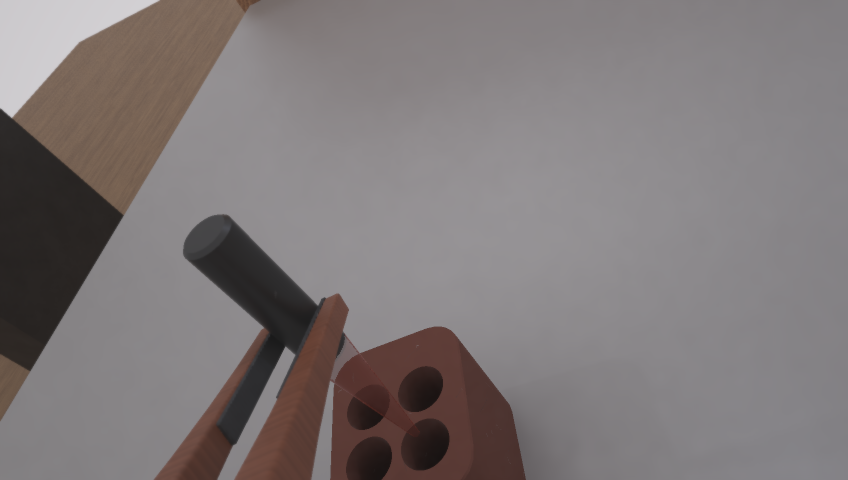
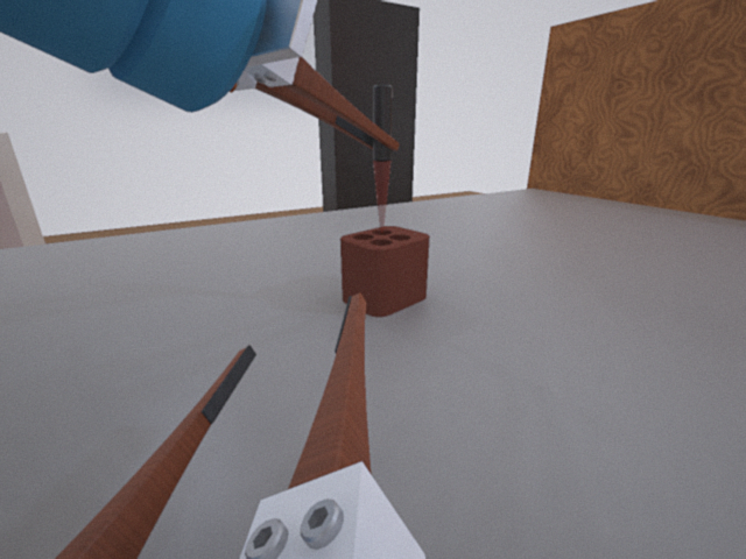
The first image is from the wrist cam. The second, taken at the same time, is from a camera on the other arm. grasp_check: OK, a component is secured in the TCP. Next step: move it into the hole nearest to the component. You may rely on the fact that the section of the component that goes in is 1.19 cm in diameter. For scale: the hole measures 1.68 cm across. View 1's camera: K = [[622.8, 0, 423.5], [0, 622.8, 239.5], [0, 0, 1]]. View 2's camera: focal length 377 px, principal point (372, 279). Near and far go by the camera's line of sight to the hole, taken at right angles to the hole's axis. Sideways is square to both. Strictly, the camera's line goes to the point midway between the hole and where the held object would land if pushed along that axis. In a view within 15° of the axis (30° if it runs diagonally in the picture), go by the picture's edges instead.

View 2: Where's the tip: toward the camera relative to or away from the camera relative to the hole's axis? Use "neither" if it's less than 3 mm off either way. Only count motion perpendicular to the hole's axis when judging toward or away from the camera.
neither

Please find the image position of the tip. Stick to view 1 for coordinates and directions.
(416, 433)

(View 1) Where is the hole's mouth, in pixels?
(424, 443)

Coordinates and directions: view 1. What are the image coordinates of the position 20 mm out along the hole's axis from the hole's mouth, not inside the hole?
(394, 414)

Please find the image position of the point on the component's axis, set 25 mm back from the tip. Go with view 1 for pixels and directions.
(374, 394)

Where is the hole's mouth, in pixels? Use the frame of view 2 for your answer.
(381, 242)

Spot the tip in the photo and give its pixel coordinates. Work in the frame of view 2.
(381, 232)

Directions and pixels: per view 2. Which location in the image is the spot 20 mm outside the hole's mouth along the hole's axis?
(381, 215)

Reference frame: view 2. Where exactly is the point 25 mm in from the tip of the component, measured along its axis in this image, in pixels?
(381, 197)

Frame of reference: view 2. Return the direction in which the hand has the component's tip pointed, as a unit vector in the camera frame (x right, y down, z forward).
[0.00, 0.93, 0.37]

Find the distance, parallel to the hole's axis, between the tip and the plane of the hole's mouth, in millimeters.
7.6 mm

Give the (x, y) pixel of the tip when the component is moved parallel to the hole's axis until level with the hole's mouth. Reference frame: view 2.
(381, 242)

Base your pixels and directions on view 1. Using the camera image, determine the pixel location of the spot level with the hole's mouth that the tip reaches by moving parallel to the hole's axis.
(427, 444)

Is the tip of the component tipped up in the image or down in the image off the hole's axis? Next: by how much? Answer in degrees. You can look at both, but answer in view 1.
0°
